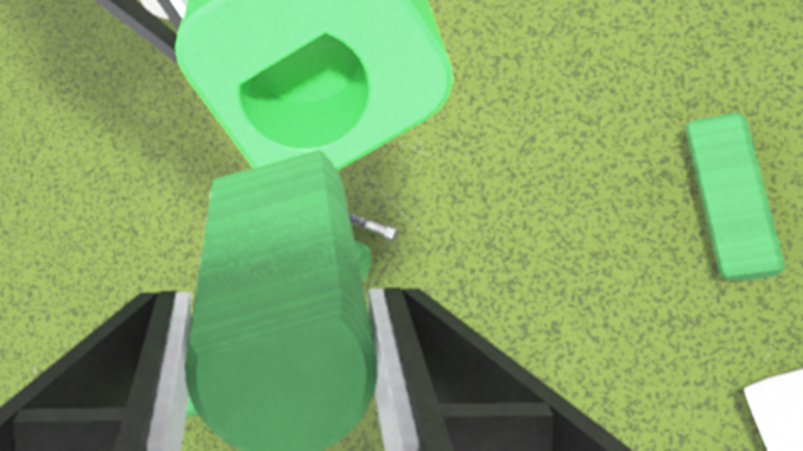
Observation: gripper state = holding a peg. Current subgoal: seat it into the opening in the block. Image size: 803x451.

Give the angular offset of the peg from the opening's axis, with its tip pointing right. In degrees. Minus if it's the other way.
-1
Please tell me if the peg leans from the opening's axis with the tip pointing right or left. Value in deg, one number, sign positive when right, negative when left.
-1
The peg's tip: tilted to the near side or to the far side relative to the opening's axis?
far side
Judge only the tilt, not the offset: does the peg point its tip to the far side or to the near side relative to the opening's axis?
far side
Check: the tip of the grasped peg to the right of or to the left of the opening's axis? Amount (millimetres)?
left, 3 mm
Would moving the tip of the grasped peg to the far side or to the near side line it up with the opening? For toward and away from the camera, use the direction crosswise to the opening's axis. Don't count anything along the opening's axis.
near side
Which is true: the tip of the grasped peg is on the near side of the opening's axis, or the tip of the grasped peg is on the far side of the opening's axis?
far side
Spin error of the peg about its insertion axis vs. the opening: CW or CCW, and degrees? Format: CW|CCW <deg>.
CW 17
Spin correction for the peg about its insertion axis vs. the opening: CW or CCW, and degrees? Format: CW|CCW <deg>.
CCW 17
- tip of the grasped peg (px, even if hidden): (277, 196)
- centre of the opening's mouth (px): (303, 91)
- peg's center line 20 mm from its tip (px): (278, 264)
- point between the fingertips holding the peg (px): (280, 325)
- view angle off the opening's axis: 24°
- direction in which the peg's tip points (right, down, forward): [0.02, -0.17, 0.99]
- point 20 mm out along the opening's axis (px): (305, 157)
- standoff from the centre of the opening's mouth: 24 mm
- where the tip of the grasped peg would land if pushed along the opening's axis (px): (279, 110)
